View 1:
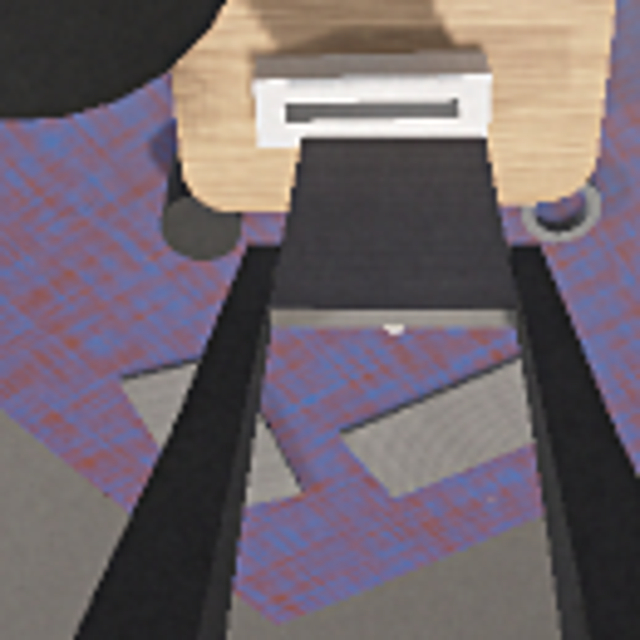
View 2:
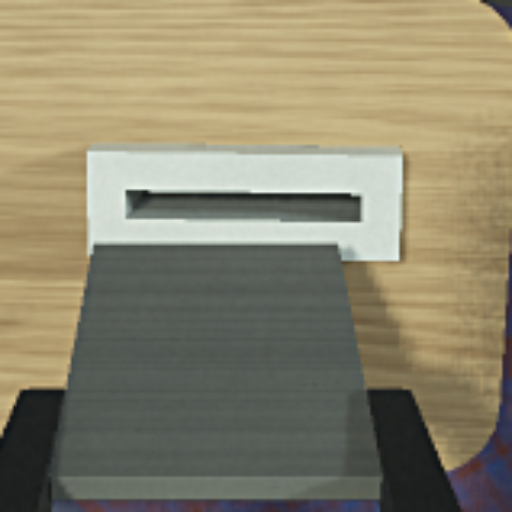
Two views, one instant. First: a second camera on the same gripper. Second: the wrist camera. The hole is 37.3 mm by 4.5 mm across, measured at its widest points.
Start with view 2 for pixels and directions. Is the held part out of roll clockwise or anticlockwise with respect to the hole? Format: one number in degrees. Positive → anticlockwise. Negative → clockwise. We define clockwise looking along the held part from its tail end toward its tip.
0
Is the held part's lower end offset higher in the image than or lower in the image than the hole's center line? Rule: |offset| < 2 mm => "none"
Lower
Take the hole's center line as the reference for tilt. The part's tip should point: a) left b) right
b
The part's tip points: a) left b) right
a
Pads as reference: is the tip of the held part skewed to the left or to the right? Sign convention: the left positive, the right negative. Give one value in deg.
0
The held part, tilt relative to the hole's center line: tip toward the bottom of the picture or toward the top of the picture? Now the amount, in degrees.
Up, 10°
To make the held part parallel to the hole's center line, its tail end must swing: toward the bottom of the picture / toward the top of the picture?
Up
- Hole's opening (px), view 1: (373, 110)
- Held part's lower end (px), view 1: (393, 141)
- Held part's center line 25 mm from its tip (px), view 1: (393, 195)
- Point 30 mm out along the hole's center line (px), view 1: (380, 192)
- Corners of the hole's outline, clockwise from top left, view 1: (284, 104), (461, 99), (460, 117), (285, 122)
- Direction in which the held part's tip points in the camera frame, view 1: [0.00, -0.46, 0.89]
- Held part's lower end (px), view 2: (215, 253)
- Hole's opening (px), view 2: (243, 206)
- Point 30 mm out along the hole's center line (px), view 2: (233, 245)
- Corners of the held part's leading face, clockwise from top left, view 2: (93, 243), (338, 243), (337, 262), (93, 262)
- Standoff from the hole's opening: 18 mm
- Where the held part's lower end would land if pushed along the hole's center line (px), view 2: (222, 229)
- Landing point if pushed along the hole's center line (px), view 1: (388, 95)
